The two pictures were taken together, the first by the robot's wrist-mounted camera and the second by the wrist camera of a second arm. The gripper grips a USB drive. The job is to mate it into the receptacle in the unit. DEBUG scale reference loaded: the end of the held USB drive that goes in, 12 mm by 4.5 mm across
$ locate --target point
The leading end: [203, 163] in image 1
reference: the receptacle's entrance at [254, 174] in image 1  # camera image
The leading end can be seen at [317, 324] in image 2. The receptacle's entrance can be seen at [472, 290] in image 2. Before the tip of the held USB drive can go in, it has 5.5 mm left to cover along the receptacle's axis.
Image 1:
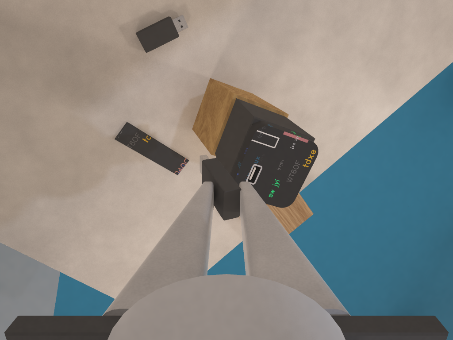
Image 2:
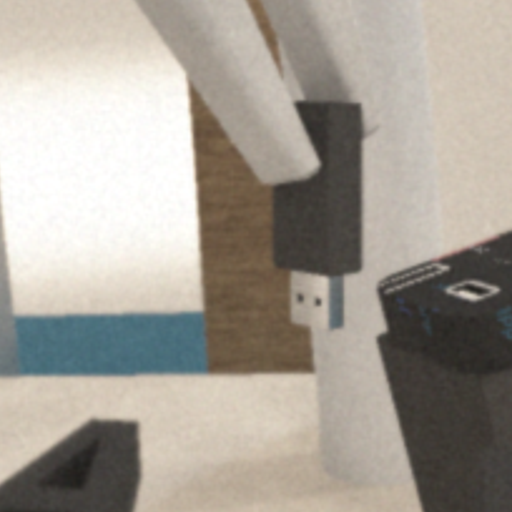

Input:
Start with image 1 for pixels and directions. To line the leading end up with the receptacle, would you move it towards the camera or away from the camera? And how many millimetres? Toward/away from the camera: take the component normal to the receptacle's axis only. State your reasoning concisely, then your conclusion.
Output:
Image 1: leading end at [203, 163], receptacle at [254, 174]
Image 2: leading end at [317, 324], receptacle at [472, 290]
Let g be the gap along the axis, d the offset away from image 1's camera, and s the offset to the right in image 1
s ≈ -28.8 mm
In image 1 it looks -22.1 mm out along the axis: 0.47 g + 0.88 d + 0.13 s = -22.1
In image 2 it looks 0.5 mm out along the axis: 0.96 g - 0.12 d + 0.26 s = 0.5
Solving: g = 5.4 mm, d = -23.7 mm
Answer: Away, 23.7 mm

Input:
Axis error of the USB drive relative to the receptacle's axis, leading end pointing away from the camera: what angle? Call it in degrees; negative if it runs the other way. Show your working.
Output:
Leading end at [203, 163]
30 mm back along its center line: [220, 187]
If it were straight, that would be at [207, 183]
The difference has a component of 9.2 px away from the camera
At about 1.61 px/mm, that's 9.2 / 1.61 = 5.7 mm
Its tail end leans asin(5.7 / 30) = 11° that way, so its leading end points towards the camera
Answer: -11

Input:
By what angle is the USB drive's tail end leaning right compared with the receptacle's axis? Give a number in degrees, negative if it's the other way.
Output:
11

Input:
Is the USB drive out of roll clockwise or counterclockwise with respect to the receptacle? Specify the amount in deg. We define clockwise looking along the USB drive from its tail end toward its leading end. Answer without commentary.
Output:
Counterclockwise, 21°
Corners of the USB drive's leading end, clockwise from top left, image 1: [199, 155], [206, 154], [206, 170], [199, 171]
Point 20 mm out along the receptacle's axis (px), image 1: [261, 187]
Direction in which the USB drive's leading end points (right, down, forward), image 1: [-0.38, -0.47, 0.80]
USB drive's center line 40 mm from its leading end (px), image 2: [316, 137]
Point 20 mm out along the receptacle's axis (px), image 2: [450, 205]
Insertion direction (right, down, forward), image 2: [0.27, 0.94, 0.22]
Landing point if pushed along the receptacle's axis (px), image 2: [323, 348]
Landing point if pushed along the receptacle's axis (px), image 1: [202, 160]

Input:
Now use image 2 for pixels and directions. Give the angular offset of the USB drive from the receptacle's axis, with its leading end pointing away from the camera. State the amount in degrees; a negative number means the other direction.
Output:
-5

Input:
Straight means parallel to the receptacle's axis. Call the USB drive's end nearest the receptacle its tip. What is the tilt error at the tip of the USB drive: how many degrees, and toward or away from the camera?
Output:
5° toward the camera
